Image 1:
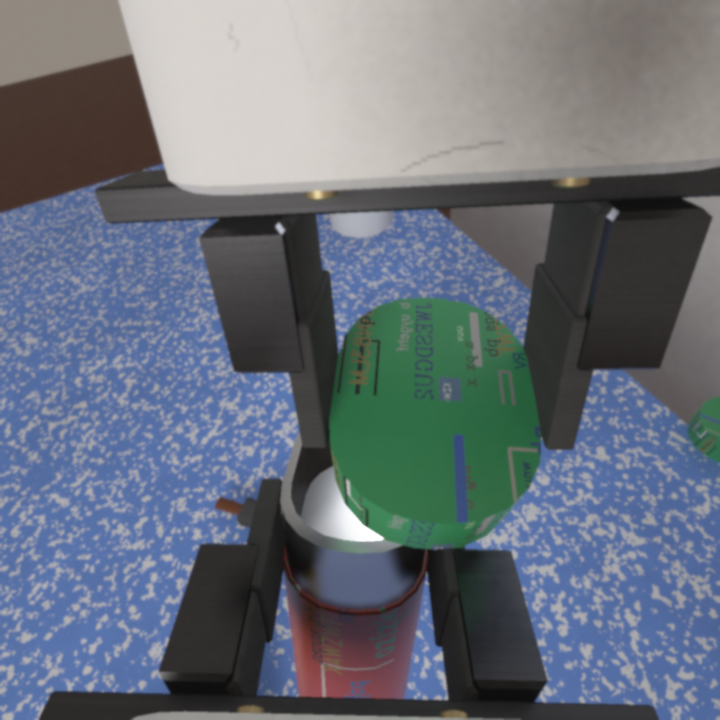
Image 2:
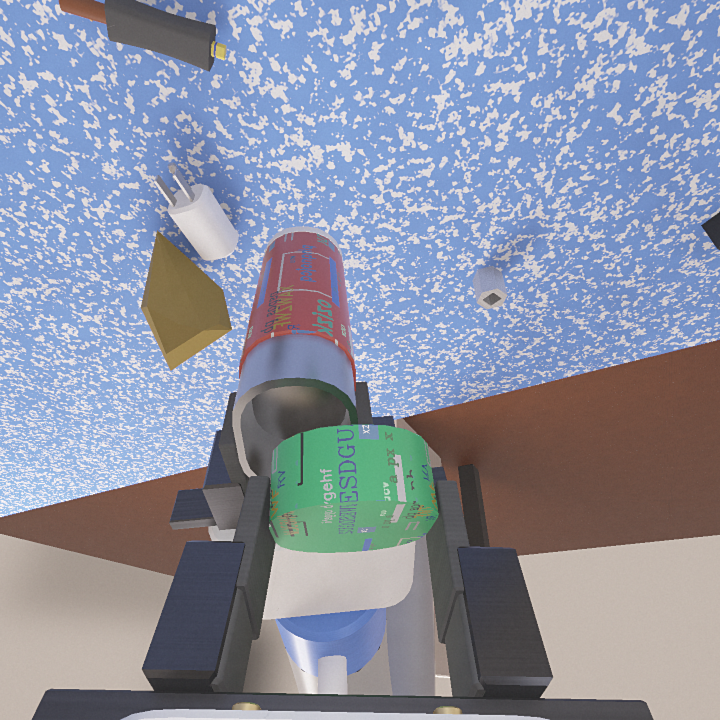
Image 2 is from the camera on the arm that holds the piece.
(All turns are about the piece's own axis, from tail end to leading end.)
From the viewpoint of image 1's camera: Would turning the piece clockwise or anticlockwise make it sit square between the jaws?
anticlockwise
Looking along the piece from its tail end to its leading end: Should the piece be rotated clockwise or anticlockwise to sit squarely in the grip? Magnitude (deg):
anticlockwise, 2°
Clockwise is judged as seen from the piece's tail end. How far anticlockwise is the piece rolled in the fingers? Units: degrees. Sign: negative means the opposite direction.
-2
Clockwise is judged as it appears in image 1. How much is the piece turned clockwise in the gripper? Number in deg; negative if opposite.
2
